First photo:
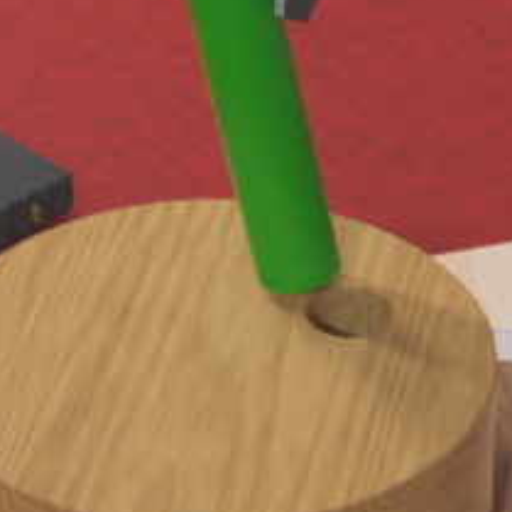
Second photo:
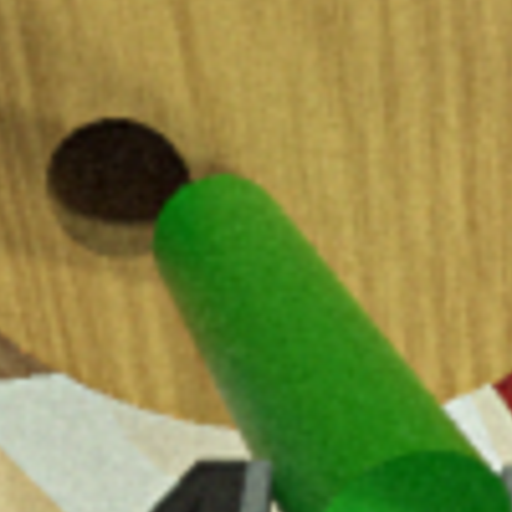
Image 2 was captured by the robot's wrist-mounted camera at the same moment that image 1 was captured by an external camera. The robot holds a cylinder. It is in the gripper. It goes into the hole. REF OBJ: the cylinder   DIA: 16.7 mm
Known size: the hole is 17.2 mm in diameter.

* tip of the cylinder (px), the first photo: (299, 270)
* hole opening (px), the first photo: (350, 312)
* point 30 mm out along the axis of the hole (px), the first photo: (351, 180)
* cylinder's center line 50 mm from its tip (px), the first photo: (243, 44)
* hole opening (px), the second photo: (119, 190)
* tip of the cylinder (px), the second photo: (221, 243)
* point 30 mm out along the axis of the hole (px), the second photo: (99, 285)
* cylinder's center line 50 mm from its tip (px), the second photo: (340, 429)
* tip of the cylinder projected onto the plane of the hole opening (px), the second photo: (221, 232)
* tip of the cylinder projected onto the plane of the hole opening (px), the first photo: (299, 286)

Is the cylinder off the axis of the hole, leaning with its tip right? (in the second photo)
no

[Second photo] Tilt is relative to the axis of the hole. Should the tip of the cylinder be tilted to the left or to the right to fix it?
The tip should be tilted to the right.

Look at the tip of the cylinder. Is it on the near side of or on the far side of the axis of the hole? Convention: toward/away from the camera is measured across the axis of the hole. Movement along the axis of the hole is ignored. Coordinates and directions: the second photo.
far side

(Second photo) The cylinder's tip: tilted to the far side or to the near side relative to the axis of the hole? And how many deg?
far side, 2.4°

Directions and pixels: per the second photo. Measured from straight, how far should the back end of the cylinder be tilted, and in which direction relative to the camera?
2.4°, away from the camera

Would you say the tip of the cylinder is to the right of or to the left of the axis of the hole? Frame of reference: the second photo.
right

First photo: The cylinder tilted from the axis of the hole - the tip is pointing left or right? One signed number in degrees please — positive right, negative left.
+11.9

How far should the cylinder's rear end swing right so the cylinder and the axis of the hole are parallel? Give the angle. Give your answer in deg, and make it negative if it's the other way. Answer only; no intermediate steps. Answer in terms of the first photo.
+11.9
